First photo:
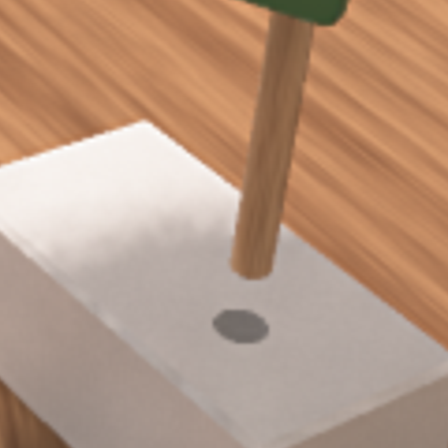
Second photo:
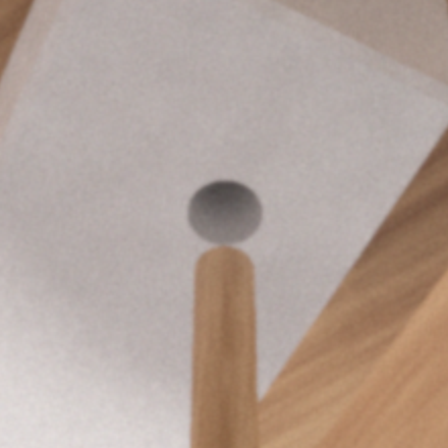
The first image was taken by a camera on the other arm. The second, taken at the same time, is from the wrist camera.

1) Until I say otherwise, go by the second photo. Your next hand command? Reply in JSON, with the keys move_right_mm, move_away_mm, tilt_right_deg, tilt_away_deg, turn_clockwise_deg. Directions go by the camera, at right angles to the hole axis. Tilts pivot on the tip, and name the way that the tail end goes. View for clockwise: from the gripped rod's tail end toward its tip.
{"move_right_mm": 0.0, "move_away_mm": 0.0, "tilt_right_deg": 0, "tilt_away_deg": 0, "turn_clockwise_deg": 0}

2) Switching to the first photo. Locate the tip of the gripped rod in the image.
(250, 270)

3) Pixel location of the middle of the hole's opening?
(241, 326)

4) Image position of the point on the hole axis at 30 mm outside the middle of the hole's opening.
(274, 129)

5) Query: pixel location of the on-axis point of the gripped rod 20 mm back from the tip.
(272, 137)

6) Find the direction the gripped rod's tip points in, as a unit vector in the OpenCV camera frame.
[-0.11, 0.90, 0.42]

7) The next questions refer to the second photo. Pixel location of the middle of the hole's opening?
(224, 213)

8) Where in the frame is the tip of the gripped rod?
(224, 267)

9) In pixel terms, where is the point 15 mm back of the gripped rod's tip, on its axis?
(224, 371)

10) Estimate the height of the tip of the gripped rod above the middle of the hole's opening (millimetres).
8.8

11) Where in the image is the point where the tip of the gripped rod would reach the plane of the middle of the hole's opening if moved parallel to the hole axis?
(224, 213)

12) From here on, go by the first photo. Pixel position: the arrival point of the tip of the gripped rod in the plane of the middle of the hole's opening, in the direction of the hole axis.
(241, 326)

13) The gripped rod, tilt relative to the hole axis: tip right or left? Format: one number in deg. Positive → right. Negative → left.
0.0
